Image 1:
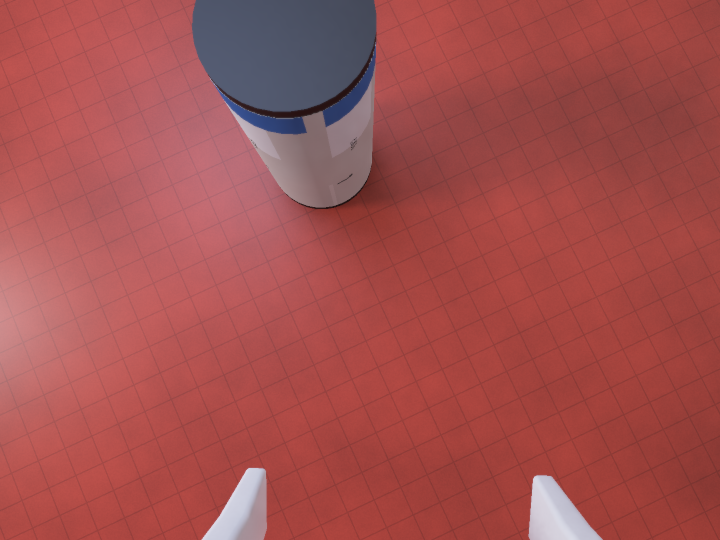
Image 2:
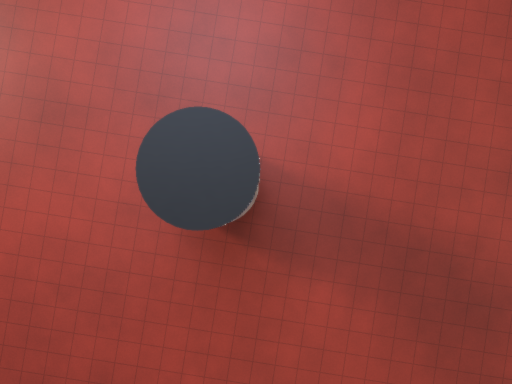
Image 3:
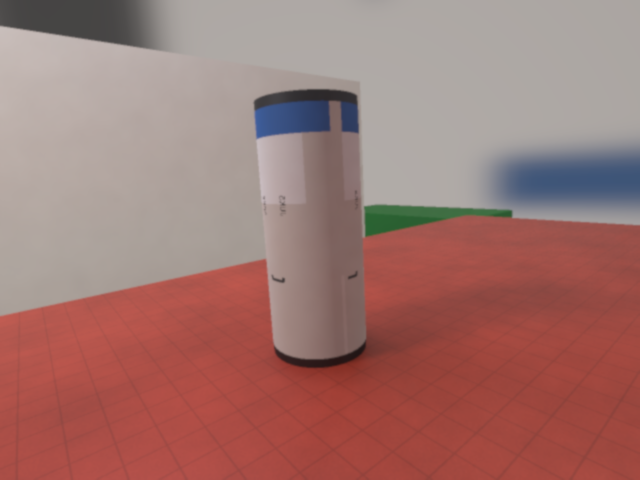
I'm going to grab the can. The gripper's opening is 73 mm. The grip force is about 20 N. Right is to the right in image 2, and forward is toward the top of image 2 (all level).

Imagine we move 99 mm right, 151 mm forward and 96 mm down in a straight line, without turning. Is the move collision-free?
No
